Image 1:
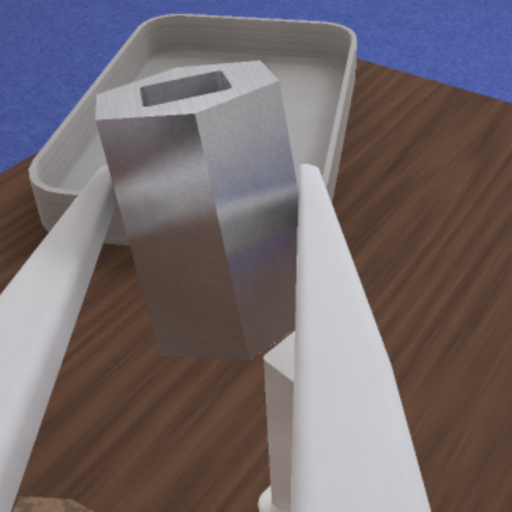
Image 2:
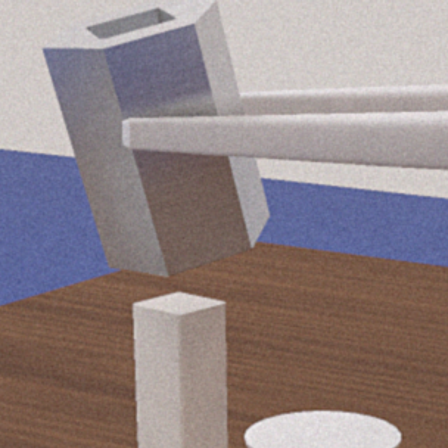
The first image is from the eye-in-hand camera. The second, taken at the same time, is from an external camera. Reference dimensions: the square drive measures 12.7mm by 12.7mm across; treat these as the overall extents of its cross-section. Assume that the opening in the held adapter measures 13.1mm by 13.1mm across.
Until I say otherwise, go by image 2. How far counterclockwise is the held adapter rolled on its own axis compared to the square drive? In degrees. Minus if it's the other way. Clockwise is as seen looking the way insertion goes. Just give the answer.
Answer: -32
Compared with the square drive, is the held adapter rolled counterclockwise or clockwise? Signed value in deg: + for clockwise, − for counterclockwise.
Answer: 32
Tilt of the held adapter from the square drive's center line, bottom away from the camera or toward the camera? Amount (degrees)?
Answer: 8° away
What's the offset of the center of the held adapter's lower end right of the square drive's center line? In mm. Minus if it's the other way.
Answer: 2.4
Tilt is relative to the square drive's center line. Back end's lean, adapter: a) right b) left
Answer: b
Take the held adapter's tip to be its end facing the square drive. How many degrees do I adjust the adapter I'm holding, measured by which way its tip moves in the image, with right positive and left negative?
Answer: -13°
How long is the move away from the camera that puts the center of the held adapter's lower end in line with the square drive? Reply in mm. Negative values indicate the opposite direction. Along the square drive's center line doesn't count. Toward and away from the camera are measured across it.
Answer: 13.0
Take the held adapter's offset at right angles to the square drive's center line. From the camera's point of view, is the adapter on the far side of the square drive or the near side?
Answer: The near side
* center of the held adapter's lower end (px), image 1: (234, 311)
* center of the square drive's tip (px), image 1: (310, 356)
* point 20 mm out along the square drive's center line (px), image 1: (309, 275)
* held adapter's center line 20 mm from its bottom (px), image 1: (210, 205)
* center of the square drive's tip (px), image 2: (179, 303)
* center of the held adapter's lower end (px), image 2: (191, 242)
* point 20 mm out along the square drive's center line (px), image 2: (176, 198)
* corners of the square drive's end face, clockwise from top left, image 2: (131, 304), (178, 292), (227, 302), (180, 315)
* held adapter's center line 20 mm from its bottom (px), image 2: (161, 135)
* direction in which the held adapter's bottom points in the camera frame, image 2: [0.18, 0.87, 0.46]
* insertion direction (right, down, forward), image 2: [-0.03, 0.95, 0.30]
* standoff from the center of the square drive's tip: 14.3 mm
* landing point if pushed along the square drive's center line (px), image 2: (192, 320)
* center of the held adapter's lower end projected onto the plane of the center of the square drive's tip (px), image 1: (239, 368)
